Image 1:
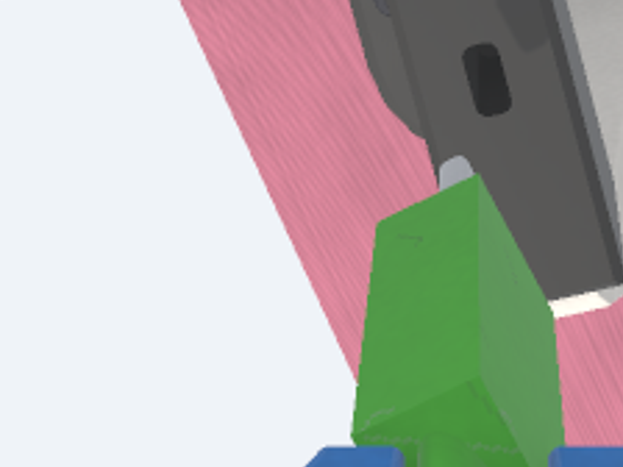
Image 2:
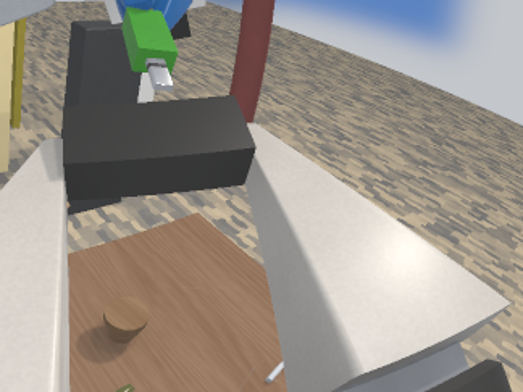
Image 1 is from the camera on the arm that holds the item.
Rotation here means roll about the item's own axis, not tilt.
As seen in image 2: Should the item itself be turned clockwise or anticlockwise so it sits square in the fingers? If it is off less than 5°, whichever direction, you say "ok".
Anticlockwise
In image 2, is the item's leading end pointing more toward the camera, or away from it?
Toward
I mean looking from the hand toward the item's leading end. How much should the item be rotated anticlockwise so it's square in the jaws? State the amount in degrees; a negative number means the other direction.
-27
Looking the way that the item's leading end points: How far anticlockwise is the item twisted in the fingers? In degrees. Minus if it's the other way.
27
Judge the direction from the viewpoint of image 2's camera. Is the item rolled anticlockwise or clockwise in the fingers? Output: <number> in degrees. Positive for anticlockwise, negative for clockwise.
-27
